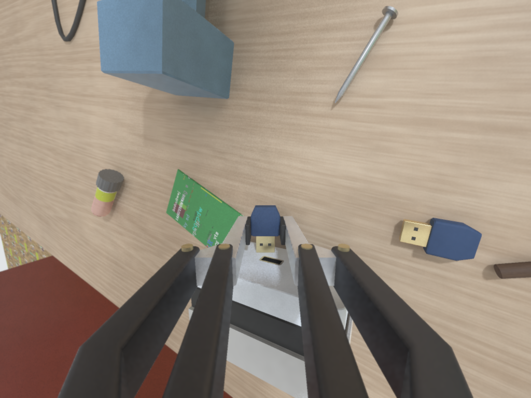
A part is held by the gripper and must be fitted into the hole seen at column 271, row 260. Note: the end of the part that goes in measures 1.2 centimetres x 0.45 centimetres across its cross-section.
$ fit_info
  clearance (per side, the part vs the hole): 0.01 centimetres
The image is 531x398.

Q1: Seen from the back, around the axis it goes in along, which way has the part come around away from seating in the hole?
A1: Counterclockwise
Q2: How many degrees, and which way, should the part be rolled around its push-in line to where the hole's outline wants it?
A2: 27° clockwise.
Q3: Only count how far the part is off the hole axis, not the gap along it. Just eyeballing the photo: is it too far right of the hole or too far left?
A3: It's too far left.
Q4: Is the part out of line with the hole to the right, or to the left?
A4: left
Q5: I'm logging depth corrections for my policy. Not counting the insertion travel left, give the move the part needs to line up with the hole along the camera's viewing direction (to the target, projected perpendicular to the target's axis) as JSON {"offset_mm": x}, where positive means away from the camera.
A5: {"offset_mm": -12.0}
